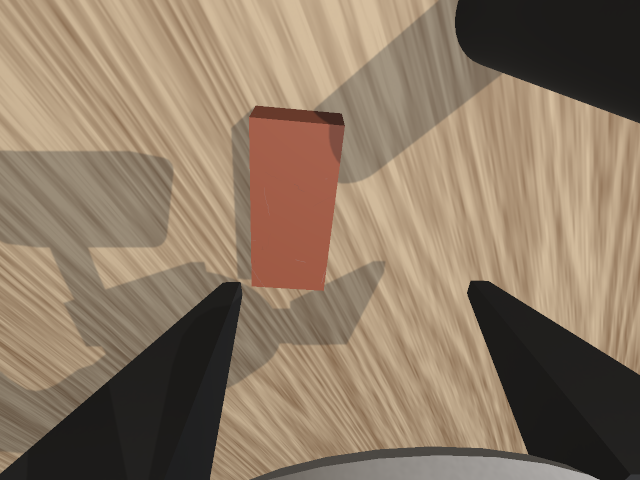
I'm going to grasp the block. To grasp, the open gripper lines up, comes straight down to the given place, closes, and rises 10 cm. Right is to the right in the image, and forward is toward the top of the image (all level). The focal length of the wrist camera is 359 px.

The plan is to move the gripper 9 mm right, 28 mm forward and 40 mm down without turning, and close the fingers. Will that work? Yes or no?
No

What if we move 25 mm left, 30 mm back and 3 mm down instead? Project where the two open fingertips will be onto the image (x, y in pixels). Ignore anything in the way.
(192, 339) and (390, 337)

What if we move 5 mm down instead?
(243, 278) and (463, 277)

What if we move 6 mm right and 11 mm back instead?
(262, 310) and (478, 309)
